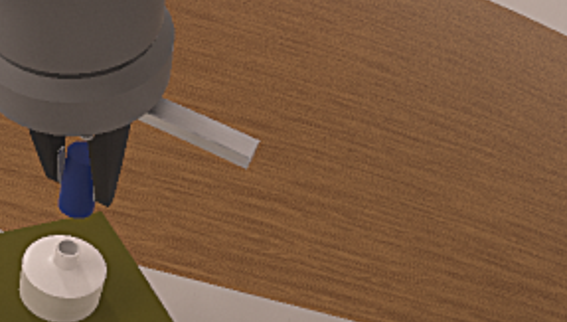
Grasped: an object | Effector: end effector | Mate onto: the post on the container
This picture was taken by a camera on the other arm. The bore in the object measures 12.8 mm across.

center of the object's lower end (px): (76, 206)
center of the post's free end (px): (68, 247)
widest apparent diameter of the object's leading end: 37 px
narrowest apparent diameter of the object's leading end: 24 px
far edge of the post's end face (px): (70, 238)
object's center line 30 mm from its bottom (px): (86, 152)
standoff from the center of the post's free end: 26.2 mm
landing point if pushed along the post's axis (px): (67, 247)
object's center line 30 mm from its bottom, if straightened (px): (86, 152)
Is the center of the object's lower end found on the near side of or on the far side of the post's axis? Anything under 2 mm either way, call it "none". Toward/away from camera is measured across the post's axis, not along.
none
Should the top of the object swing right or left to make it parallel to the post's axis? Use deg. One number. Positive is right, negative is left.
-0.3
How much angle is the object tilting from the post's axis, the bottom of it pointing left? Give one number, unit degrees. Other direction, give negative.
0.3
